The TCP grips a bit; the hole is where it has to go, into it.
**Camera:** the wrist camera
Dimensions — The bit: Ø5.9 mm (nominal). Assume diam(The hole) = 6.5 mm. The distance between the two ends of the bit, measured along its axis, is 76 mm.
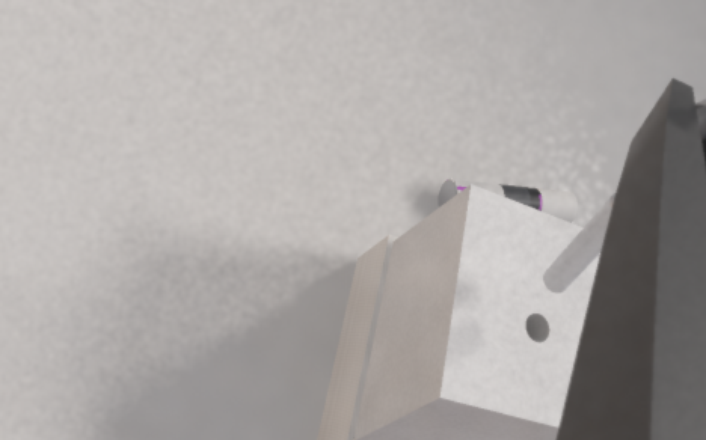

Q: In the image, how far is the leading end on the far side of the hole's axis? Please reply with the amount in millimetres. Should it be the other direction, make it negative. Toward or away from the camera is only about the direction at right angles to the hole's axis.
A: -0.5
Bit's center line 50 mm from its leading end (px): [664, 160]
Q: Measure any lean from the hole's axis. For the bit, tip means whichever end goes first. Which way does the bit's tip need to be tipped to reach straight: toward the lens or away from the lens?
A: Toward the lens, by 8°.
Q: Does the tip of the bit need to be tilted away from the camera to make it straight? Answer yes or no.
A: no
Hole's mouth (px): [537, 327]
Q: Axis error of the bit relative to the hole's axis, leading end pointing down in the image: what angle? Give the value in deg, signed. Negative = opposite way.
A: 10
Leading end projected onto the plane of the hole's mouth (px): [522, 299]
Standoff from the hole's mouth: 12.3 mm
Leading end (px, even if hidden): [554, 281]
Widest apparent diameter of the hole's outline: 30 px
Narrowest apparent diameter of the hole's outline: 23 px
